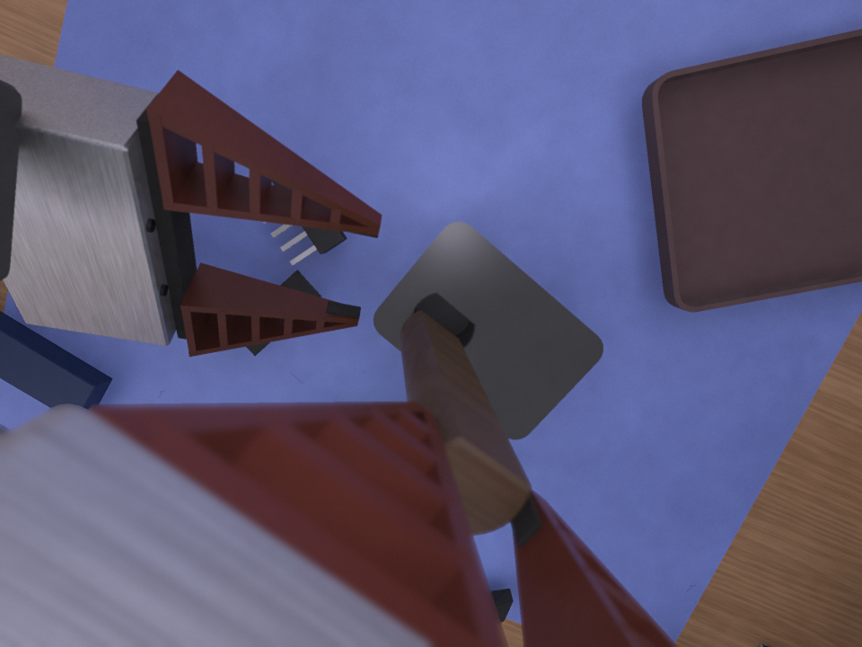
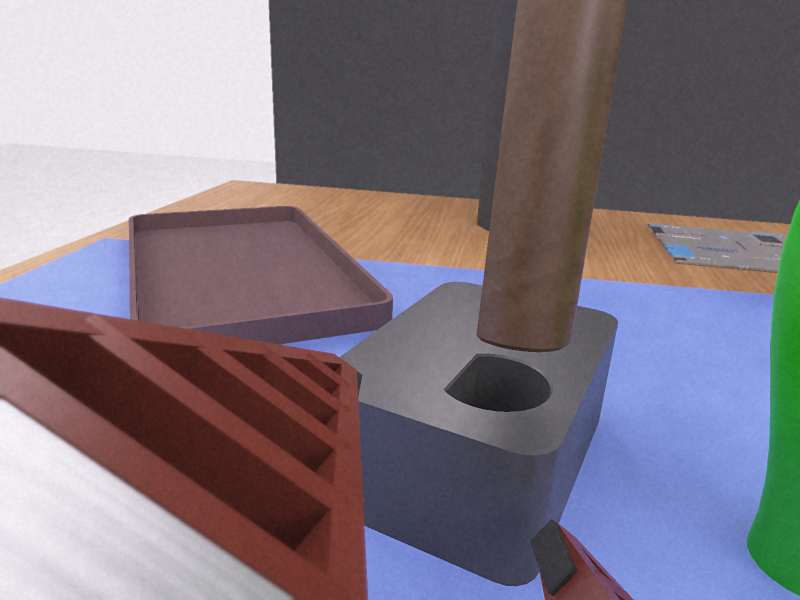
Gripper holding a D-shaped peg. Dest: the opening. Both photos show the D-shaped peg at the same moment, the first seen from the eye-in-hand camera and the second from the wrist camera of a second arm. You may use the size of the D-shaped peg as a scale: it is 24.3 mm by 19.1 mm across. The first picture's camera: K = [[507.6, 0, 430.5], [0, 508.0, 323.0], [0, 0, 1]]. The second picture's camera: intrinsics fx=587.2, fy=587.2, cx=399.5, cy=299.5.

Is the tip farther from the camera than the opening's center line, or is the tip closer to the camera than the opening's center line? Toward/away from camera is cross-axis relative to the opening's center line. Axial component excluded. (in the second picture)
closer
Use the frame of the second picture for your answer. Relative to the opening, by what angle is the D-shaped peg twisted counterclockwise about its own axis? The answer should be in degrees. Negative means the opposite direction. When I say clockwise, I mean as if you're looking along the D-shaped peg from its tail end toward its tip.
1
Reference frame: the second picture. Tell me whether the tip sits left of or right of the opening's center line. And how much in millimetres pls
right, 4.2 mm
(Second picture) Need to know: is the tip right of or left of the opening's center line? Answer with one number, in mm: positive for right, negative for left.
4.2
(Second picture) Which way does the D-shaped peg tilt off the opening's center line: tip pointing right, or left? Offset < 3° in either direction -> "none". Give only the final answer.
none
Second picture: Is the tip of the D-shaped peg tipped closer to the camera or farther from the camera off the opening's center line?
closer
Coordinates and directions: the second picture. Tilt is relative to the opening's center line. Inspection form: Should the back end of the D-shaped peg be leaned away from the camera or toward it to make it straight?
The back end should be leaned 9° toward the camera.
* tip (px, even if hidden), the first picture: (429, 337)
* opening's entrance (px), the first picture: (442, 324)
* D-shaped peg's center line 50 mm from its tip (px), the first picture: (443, 384)
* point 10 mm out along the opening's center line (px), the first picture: (442, 329)
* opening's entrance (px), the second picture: (494, 380)
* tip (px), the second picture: (517, 336)
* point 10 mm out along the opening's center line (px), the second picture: (498, 344)
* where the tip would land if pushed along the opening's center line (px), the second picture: (510, 390)
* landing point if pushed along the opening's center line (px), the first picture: (430, 329)
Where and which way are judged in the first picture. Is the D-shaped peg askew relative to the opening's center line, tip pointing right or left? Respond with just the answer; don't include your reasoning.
left
